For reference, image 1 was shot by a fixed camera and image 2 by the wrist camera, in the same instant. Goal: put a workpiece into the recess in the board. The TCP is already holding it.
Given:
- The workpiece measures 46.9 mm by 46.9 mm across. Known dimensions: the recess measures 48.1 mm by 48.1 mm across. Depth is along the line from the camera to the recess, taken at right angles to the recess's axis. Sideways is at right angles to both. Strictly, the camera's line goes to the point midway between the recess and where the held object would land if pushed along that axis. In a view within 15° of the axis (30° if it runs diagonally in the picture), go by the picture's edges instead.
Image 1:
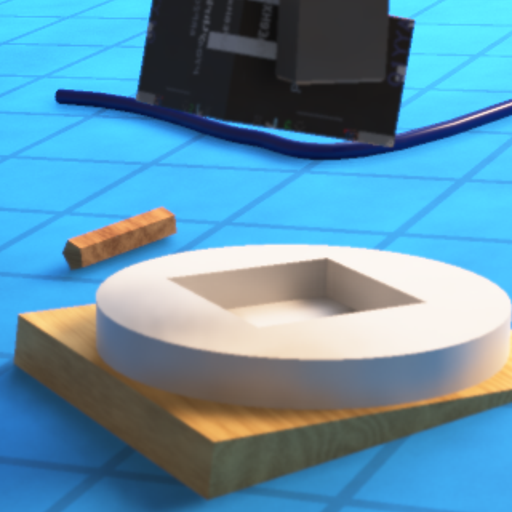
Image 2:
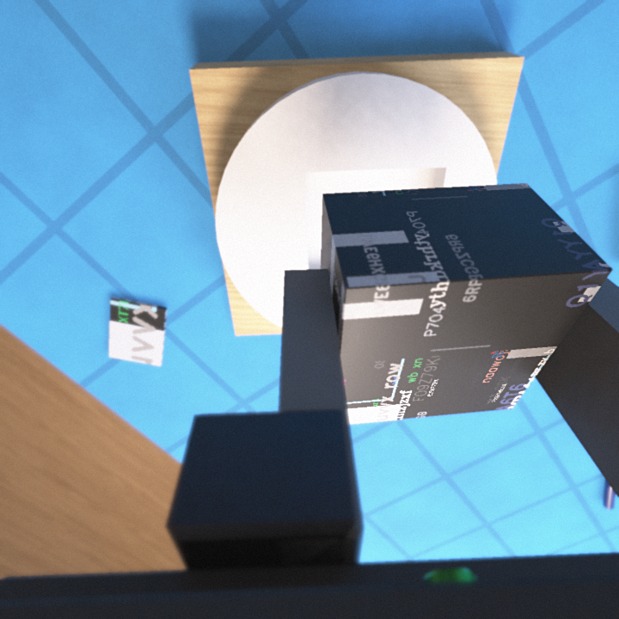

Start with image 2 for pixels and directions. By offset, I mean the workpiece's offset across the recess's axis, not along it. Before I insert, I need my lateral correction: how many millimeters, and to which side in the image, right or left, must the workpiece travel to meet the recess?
5.8 mm, left
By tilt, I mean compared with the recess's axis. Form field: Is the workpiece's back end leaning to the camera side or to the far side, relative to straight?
The back end leans 12° to the far side.
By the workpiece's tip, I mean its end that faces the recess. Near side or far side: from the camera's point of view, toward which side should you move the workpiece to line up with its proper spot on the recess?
Far side
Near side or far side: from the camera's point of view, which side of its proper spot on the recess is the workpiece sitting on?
Near side
